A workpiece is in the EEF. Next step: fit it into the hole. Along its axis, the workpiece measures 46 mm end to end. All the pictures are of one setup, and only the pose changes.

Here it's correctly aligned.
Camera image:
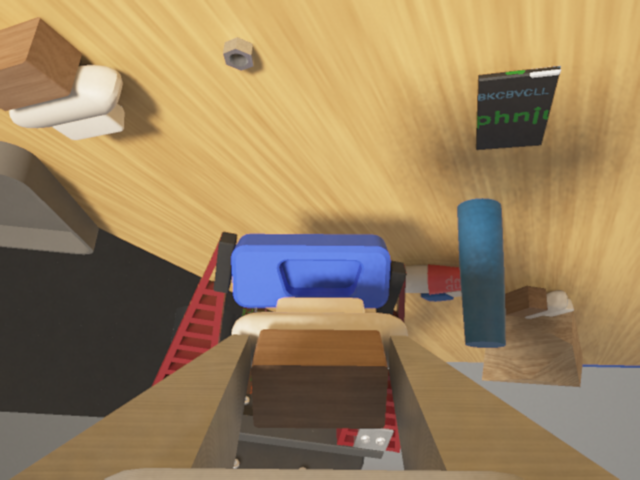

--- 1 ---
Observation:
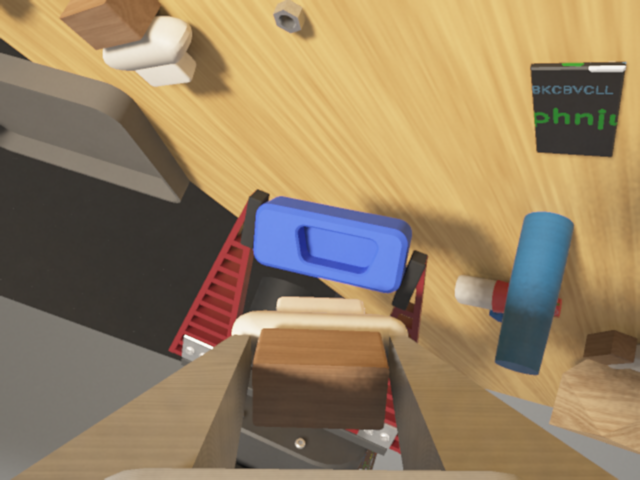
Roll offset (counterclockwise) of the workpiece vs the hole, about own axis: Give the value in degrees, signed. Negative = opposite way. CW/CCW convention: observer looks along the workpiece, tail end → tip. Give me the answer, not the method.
5
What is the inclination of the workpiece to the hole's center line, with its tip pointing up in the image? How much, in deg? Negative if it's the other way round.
1
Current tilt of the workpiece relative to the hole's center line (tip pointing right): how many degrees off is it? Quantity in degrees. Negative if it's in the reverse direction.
-17
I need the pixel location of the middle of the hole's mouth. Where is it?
[334, 251]
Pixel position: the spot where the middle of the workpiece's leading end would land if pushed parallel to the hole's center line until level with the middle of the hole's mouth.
[343, 278]
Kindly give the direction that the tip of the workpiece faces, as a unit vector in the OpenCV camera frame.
[0.00, -0.33, 0.94]

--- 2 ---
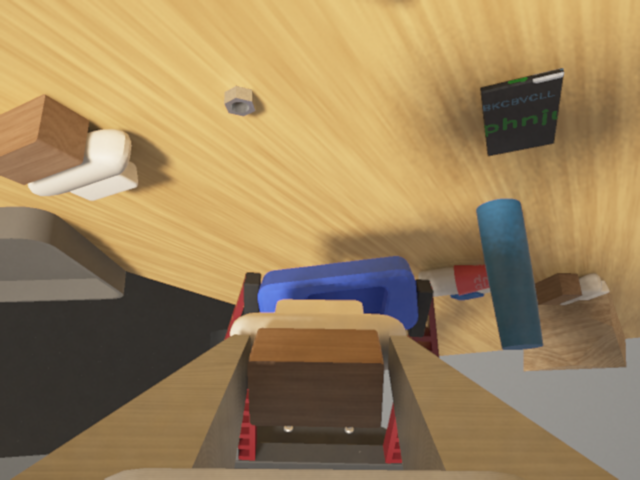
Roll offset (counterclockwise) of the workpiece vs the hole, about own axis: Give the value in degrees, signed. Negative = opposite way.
-8
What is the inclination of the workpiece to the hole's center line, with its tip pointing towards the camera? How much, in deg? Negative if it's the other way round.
-2
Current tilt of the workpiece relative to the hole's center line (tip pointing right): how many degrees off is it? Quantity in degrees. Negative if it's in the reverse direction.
1
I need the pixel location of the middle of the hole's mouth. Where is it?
[348, 308]
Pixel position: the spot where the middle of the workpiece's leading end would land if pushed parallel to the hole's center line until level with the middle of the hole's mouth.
[319, 285]
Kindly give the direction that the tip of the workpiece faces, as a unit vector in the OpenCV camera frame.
[0.02, -0.30, 0.95]

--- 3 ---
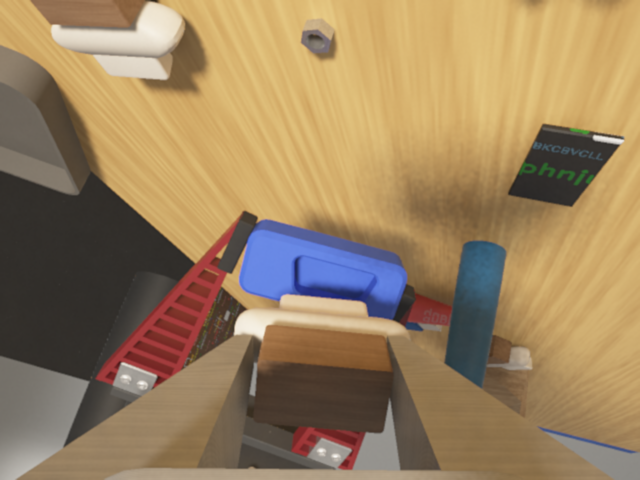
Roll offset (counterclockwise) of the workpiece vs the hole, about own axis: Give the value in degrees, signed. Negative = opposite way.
9
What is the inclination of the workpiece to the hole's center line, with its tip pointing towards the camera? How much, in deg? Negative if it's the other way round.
0
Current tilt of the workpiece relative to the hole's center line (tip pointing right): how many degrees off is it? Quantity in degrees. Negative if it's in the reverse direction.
0
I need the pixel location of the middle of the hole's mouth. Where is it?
[332, 284]
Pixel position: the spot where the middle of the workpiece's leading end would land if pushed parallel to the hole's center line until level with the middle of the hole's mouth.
[322, 287]
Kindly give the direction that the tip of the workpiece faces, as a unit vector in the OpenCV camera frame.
[0.00, -0.33, 0.94]

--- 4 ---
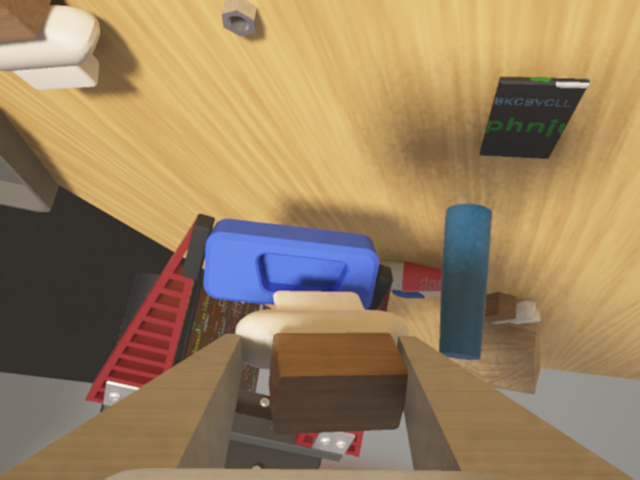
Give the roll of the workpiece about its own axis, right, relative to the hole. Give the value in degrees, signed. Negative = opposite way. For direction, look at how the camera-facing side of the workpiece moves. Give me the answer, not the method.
-1
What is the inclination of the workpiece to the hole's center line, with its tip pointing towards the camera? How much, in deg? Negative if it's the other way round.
4
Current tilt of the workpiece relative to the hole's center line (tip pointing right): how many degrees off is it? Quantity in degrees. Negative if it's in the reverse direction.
-8
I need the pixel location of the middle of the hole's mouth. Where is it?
[301, 277]
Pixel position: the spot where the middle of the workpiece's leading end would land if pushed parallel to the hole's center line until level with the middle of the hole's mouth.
[314, 286]
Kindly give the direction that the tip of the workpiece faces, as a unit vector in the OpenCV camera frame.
[-0.16, -0.43, 0.89]
